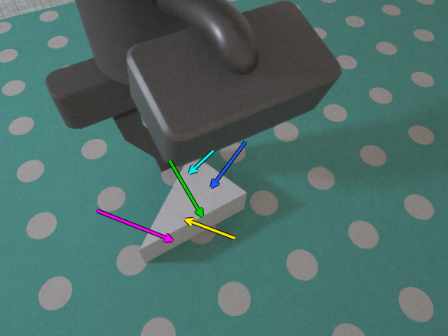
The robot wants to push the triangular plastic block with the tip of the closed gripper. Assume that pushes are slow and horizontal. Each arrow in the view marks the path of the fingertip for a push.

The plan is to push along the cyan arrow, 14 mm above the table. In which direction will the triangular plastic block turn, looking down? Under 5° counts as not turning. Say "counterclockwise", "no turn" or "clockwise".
counterclockwise
